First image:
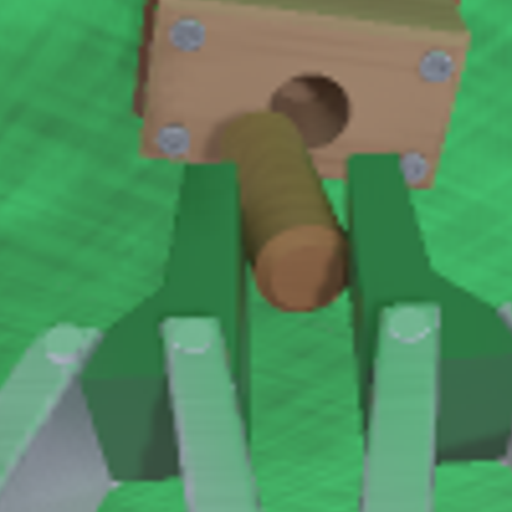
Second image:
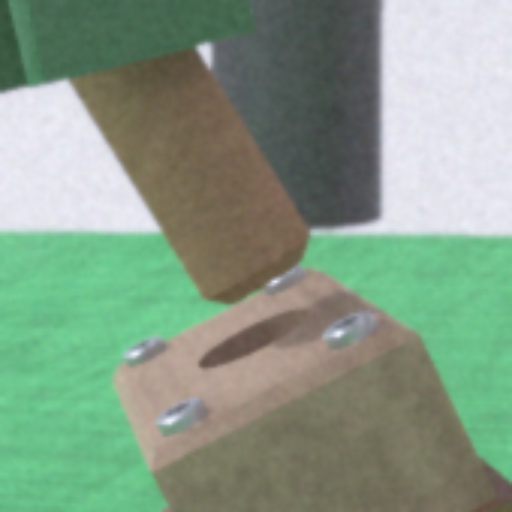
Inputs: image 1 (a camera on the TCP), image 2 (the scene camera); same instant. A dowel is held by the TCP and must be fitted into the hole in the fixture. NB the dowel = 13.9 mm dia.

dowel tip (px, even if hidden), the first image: (259, 144)
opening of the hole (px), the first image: (309, 112)
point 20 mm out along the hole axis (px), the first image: (319, 171)
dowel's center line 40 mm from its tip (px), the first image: (304, 268)
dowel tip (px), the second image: (266, 281)
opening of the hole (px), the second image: (252, 338)
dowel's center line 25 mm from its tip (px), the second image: (147, 89)
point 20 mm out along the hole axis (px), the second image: (176, 185)
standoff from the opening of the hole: 6.9 mm
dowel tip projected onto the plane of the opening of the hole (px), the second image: (292, 335)
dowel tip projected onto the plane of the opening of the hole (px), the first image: (257, 124)

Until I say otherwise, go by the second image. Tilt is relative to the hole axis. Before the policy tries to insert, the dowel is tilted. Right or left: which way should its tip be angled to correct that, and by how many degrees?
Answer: Left, 5 degrees

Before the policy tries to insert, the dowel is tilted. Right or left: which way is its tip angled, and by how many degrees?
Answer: Right, 5 degrees

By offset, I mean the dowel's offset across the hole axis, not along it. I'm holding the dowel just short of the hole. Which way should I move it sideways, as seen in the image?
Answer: Left.

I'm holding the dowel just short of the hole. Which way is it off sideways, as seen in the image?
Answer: Right.

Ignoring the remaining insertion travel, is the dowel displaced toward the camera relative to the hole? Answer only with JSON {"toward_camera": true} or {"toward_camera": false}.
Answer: {"toward_camera": true}

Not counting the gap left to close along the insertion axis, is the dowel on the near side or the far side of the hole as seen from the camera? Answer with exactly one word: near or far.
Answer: near

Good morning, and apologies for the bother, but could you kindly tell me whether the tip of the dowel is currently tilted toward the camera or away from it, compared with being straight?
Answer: Toward

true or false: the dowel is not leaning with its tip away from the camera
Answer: true

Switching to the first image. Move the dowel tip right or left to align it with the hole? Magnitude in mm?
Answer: right, 9.0 mm

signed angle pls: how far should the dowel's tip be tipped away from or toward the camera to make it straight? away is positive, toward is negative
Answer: -3°

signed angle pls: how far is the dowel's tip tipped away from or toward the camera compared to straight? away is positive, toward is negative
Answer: +3°
